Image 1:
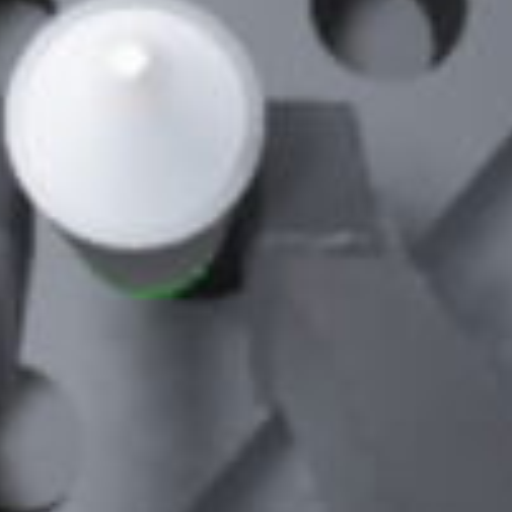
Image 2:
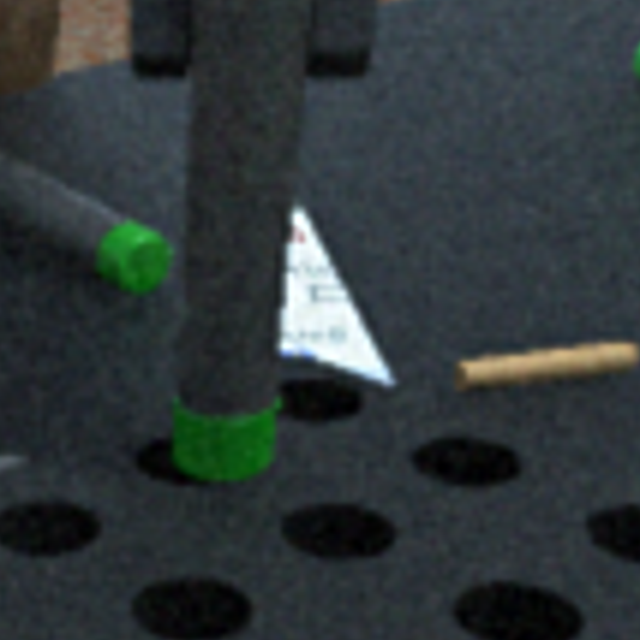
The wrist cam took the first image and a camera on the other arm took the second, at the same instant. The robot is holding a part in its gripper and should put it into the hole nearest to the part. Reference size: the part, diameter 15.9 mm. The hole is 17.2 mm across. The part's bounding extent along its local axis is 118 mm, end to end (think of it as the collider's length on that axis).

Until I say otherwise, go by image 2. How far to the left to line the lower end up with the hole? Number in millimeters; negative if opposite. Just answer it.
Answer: 5.5

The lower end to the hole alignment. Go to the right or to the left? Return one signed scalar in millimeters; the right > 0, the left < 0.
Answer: -5.5

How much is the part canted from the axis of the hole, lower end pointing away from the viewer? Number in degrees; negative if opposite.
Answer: 0
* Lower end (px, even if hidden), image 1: (146, 220)
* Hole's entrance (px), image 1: (198, 220)
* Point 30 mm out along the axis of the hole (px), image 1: (204, 198)
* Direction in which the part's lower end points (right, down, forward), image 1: [0.00, 0.16, 0.99]
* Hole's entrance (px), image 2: (187, 460)
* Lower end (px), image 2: (221, 460)
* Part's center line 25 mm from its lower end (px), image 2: (231, 317)
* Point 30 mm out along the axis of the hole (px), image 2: (196, 287)
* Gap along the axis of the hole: 0.2 mm
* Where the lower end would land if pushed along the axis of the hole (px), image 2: (221, 461)
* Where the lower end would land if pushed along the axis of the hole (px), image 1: (146, 220)

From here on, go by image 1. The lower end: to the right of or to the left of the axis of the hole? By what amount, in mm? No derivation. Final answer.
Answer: 5.5 mm left

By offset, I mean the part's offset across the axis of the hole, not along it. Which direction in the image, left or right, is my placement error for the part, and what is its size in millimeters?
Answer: Left, 5.5 mm
